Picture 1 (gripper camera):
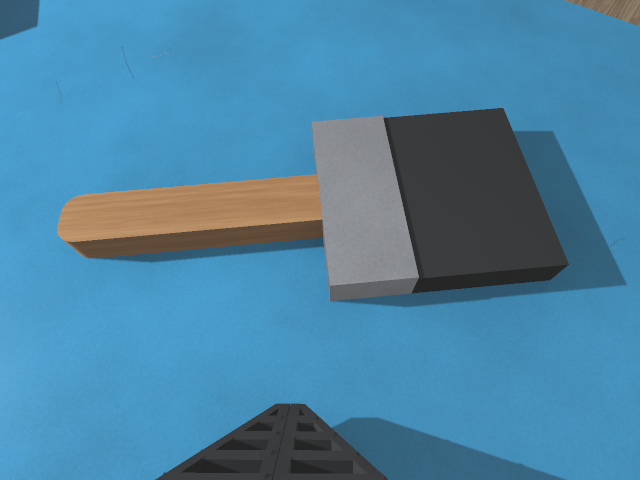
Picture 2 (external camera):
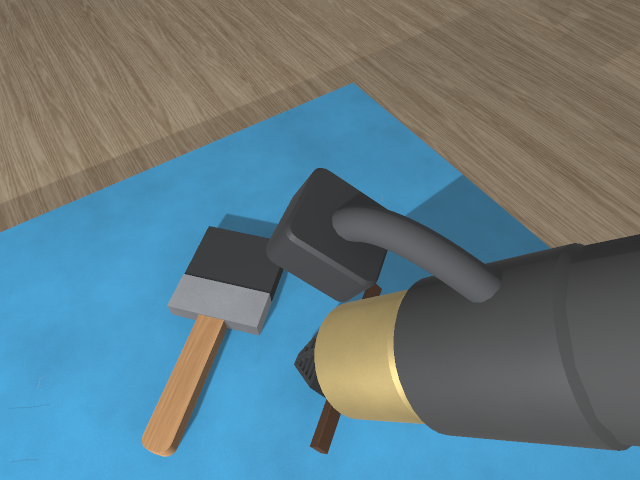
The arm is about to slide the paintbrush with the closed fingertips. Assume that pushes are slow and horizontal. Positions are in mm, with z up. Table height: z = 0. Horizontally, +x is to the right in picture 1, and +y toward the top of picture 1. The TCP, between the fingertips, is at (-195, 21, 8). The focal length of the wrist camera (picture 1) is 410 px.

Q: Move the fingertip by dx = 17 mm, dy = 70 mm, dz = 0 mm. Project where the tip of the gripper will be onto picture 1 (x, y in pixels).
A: (347, 194)

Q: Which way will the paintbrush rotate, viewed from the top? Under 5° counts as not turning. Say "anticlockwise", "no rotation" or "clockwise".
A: no rotation
